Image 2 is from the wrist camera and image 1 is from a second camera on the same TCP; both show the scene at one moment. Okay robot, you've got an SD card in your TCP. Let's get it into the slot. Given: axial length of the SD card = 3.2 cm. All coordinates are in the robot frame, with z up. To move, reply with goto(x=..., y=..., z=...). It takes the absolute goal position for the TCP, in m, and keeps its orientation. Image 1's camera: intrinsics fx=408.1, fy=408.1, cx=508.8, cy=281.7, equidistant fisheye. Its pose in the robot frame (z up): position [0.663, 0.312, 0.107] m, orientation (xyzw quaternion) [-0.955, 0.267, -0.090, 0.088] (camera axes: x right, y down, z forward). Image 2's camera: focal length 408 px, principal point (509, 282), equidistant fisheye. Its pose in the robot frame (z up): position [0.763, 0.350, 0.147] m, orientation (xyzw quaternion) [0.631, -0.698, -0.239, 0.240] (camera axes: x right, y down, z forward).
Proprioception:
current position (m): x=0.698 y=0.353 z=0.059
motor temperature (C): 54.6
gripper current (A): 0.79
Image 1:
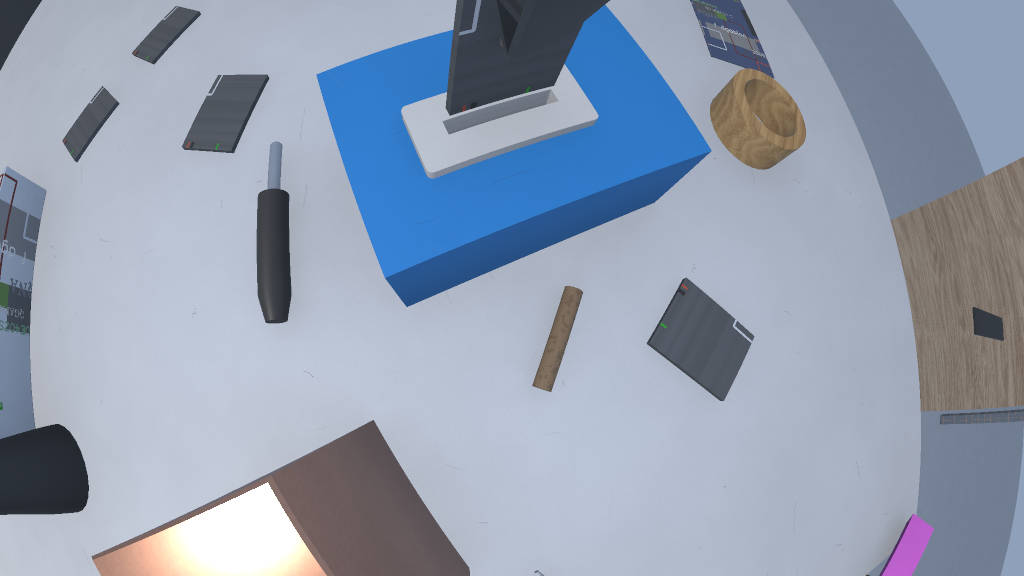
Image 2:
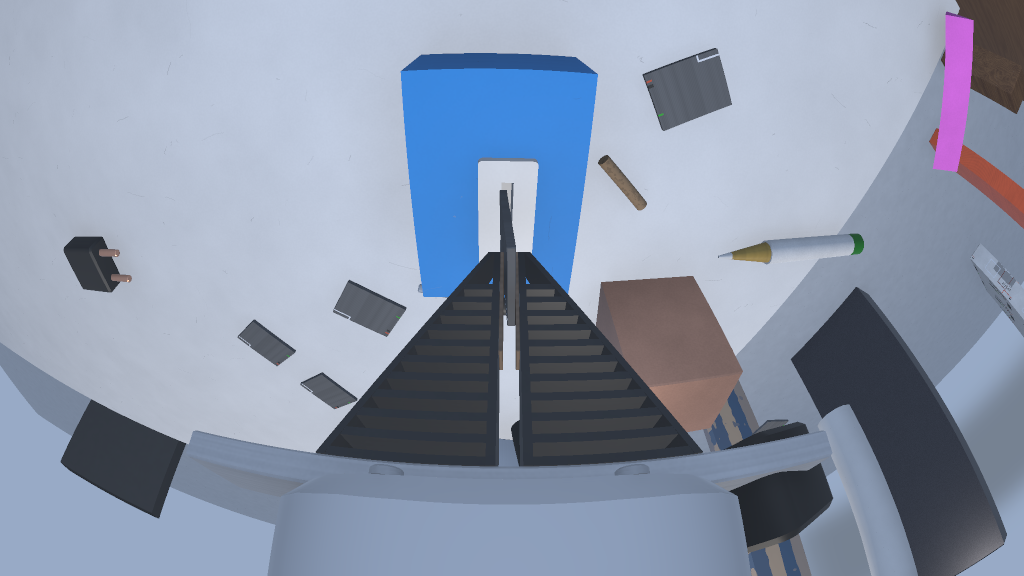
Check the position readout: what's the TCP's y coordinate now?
0.353
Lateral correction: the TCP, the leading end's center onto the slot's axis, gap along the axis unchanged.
goto(x=0.698, y=0.352, z=0.059)
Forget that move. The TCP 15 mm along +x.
goto(x=0.713, y=0.353, z=0.059)
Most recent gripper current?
0.79 A
